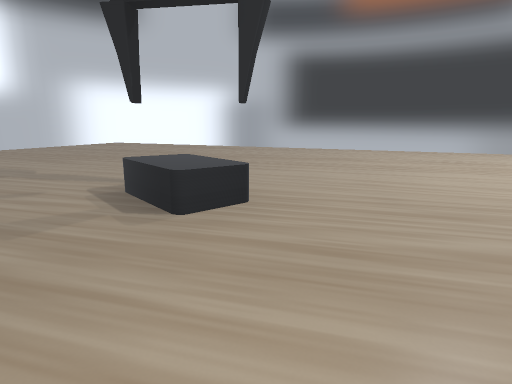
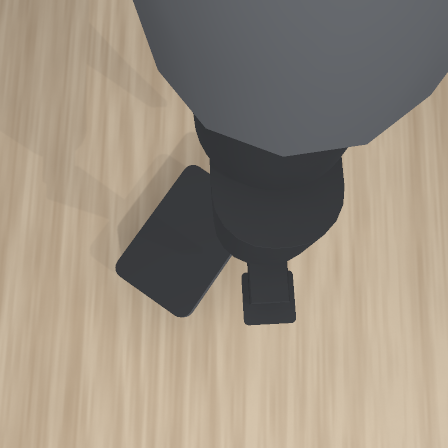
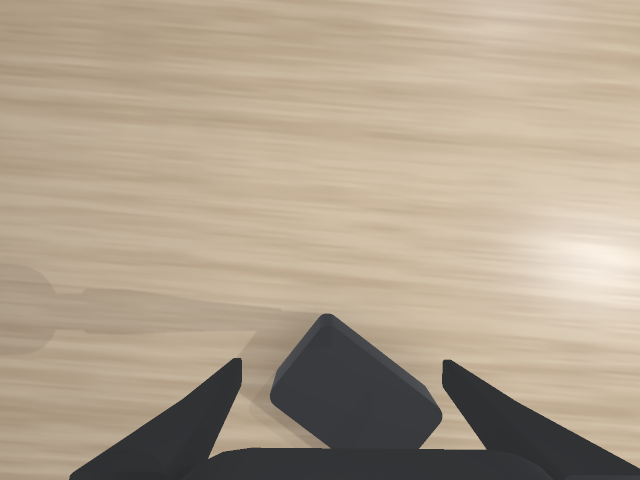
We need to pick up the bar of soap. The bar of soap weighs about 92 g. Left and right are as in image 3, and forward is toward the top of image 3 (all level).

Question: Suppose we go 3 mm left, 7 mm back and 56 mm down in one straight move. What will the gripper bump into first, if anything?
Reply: Nothing
